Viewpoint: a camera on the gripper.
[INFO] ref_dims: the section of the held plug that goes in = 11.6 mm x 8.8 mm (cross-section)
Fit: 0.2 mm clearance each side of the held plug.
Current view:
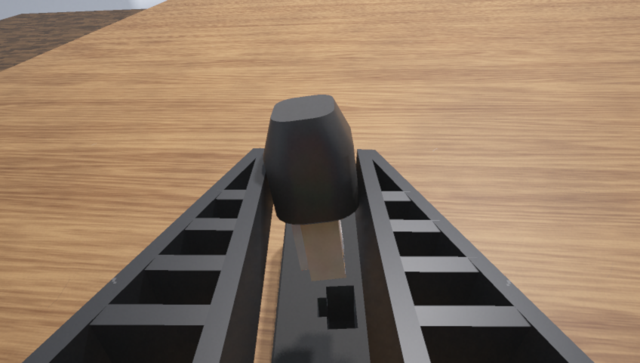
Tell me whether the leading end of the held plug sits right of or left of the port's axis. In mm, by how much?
2 mm left
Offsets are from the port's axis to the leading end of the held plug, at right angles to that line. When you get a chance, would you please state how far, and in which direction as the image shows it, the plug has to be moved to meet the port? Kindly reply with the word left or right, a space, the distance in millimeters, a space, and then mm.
right 2 mm
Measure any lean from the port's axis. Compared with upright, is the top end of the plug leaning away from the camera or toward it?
away
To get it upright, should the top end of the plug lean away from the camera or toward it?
toward
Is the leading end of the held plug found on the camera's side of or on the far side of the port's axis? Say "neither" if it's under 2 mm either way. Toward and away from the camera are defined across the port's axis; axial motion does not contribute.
camera's side
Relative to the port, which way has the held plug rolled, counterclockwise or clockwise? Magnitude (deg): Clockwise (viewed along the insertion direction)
0 degrees
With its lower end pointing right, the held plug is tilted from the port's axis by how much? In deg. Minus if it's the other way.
+4
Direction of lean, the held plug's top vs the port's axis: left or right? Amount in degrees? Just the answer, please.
4 degrees left
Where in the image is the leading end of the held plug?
(328, 259)
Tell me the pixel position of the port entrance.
(341, 306)
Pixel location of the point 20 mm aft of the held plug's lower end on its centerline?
(314, 173)
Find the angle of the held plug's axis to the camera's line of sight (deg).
49
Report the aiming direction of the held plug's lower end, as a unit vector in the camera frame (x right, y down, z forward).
[0.14, 0.86, 0.49]
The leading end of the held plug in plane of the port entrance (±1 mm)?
no
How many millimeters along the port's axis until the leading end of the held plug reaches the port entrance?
19 mm
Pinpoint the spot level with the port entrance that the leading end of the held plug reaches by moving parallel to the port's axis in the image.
(332, 317)
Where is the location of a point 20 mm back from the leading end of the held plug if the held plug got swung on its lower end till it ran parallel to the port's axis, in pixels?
(322, 179)
